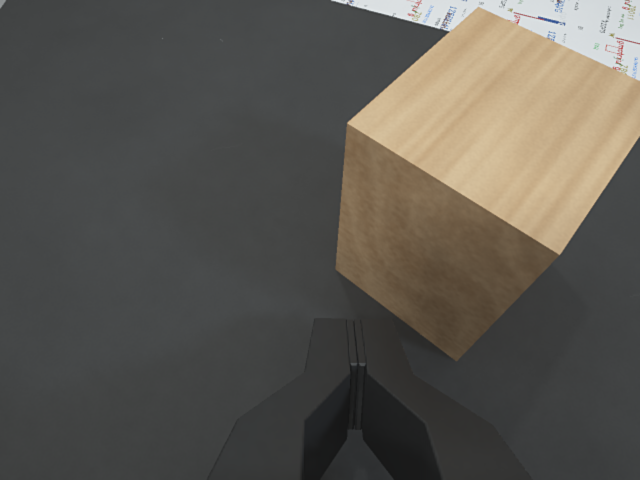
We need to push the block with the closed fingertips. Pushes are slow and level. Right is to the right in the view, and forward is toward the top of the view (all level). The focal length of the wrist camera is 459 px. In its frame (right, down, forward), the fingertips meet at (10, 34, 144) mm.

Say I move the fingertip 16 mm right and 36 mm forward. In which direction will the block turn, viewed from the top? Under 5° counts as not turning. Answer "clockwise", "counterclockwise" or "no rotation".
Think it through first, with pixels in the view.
The push goes from (351, 349) to (394, 249).
In the view, it goes mostly up.
The center of mass is at (466, 200). Projected to the push's height, it's at (449, 234).
The push's line passes left of the center of mass.
Pushing up, left of the center of mass, turns it clockwise.
Answer: clockwise
